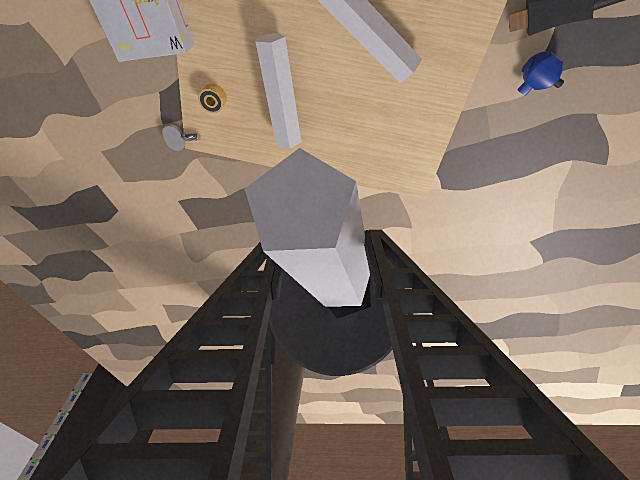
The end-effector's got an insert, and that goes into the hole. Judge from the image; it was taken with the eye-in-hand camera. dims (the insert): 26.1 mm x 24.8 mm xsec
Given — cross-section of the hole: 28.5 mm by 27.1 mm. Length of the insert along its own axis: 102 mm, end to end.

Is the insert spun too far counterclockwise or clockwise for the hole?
Clockwise
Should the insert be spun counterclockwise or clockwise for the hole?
Counterclockwise
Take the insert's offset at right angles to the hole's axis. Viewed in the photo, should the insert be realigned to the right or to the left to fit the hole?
Right
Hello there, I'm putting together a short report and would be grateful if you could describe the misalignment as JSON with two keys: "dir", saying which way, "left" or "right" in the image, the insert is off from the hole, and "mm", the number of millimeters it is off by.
{"dir": "left", "mm": 2.1}
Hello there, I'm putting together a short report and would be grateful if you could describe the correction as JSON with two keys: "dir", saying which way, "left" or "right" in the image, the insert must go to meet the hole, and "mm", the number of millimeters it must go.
{"dir": "right", "mm": 2.1}
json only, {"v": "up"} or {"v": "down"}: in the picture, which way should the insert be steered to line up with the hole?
{"v": "down"}
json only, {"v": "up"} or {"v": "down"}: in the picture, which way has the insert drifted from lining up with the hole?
{"v": "up"}
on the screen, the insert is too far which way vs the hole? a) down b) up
b
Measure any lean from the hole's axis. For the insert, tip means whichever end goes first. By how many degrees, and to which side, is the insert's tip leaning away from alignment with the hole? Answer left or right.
7 degrees, right
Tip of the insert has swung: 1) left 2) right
2
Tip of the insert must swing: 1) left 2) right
1
